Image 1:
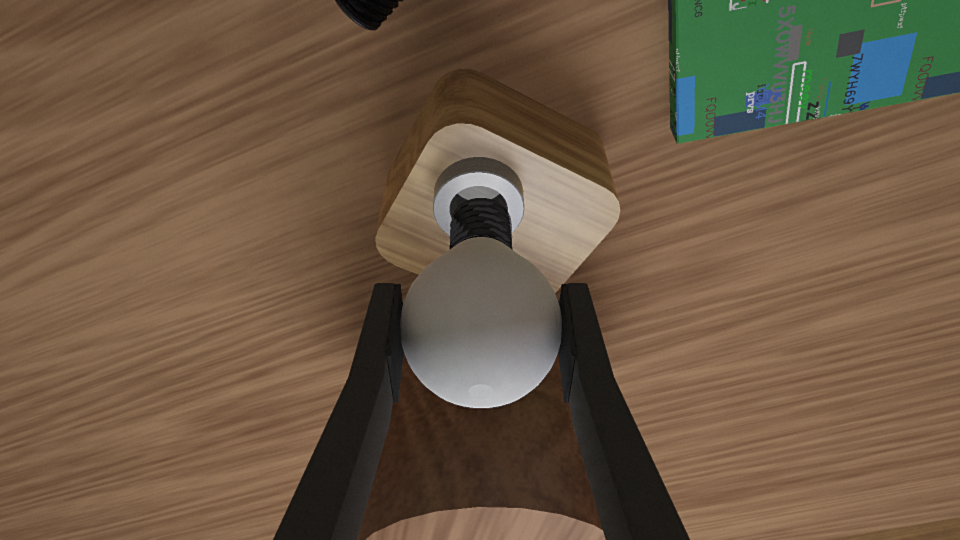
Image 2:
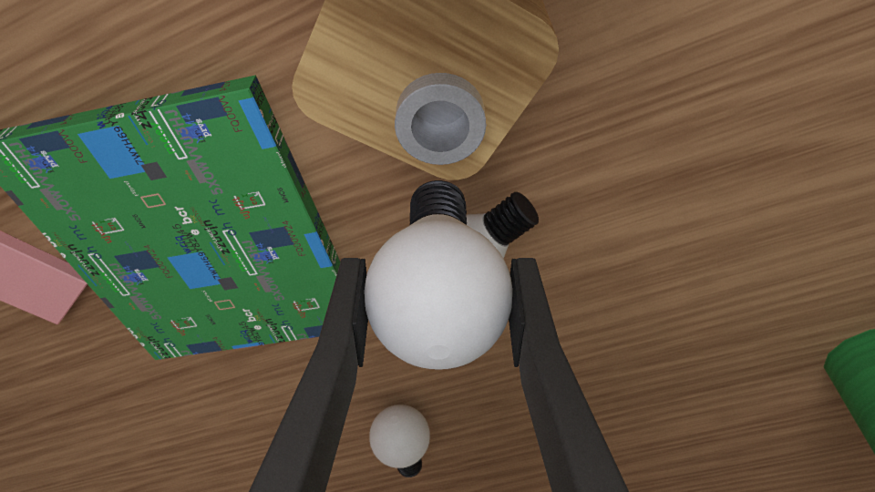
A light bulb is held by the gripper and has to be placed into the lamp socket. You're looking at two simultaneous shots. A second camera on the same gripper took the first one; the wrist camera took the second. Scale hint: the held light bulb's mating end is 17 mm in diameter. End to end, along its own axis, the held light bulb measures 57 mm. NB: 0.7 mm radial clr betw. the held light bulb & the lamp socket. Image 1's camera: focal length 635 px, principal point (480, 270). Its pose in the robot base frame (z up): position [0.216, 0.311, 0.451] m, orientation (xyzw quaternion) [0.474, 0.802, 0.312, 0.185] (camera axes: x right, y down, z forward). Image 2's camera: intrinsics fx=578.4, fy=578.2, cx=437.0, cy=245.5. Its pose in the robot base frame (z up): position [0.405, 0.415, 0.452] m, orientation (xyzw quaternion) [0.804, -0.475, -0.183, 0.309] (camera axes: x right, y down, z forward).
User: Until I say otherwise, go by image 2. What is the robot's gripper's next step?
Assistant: Move the light bulb 0.8 mm to the right and 12.9 mm toward the viewer. Then push it straight in.
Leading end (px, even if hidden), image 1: (481, 220)
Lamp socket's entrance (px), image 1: (478, 210)
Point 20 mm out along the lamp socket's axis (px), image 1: (478, 251)
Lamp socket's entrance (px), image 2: (440, 127)
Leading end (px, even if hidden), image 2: (438, 201)
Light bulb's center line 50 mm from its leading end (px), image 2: (438, 328)
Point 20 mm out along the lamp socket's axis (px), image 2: (440, 162)
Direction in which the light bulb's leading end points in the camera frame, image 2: [0.00, -0.66, 0.75]
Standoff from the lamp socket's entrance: 21.8 mm
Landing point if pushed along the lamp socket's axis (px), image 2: (438, 161)
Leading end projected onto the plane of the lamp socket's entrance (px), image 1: (480, 175)
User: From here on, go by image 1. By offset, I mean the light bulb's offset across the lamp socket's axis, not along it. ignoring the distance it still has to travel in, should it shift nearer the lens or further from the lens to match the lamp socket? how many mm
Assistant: further from the lens, 12.9 mm
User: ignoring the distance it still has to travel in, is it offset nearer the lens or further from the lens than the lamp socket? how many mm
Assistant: nearer the lens, 12.9 mm
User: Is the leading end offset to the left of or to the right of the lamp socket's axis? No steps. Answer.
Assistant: Right
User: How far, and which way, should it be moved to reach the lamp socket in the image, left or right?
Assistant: 0.7 mm left
